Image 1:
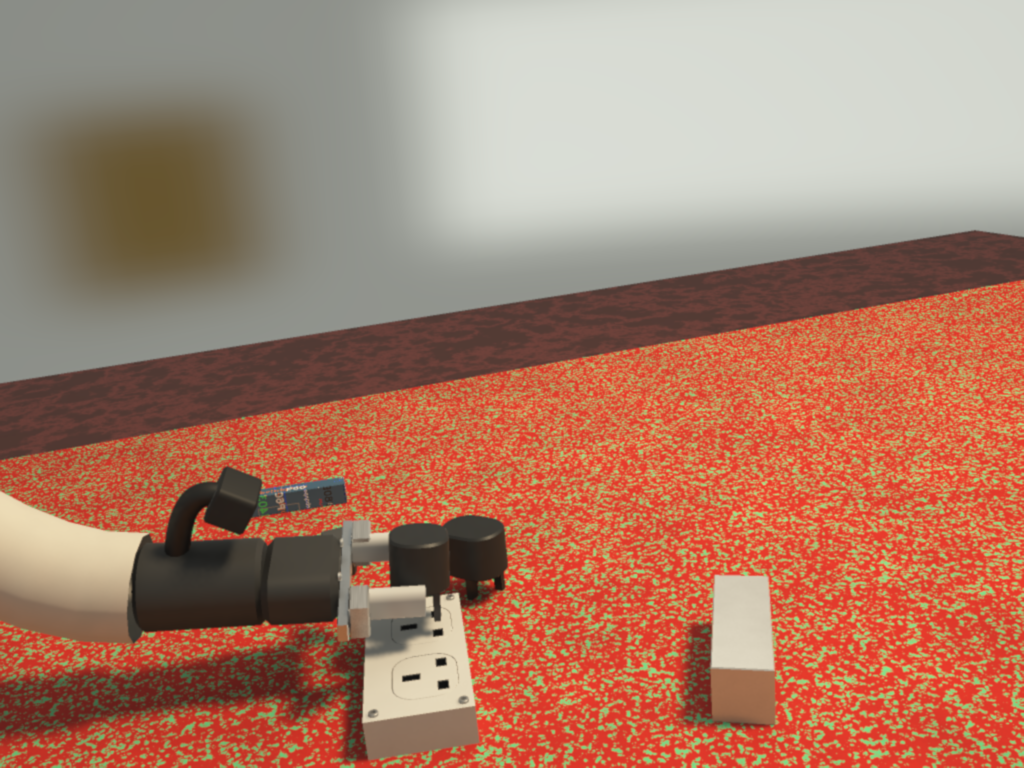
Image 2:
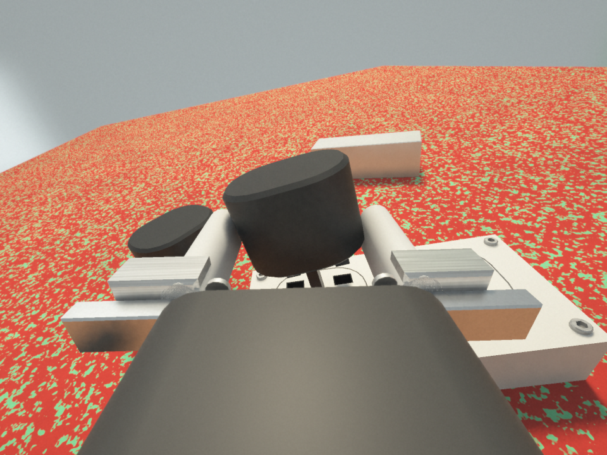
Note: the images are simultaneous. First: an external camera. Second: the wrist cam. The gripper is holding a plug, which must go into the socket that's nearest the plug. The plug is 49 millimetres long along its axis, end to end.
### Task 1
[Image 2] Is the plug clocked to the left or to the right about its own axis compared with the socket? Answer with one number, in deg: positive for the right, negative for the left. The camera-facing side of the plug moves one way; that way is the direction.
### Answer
0
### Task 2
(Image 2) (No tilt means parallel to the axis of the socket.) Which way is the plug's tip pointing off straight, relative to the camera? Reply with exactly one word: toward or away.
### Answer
toward
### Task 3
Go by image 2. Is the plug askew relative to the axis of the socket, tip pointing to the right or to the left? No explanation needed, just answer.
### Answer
Right
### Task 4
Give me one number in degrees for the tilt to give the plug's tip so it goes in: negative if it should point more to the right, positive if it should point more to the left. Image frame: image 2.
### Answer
+6°
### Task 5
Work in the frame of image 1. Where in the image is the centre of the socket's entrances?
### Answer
[421, 625]
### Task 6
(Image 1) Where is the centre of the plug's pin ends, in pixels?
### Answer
[420, 613]
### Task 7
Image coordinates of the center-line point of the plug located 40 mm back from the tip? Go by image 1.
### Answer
[418, 548]
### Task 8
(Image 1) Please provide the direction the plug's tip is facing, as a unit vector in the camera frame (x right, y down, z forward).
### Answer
[0.01, 0.99, 0.17]
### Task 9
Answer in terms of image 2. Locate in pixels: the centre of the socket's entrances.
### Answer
[320, 298]
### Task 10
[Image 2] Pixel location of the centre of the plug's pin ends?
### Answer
[319, 282]
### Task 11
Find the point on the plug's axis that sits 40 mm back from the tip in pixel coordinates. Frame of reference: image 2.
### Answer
[291, 195]
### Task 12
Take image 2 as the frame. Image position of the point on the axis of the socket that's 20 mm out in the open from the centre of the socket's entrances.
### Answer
[314, 263]
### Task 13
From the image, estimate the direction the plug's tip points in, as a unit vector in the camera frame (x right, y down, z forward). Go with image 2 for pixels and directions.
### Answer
[0.28, 0.85, 0.45]
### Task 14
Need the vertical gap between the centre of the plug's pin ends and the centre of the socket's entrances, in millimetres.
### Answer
8 mm
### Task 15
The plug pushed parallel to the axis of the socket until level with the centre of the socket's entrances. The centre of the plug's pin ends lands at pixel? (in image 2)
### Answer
[322, 296]
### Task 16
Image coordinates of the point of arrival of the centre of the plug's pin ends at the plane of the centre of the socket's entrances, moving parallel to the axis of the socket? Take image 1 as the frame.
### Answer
[422, 625]
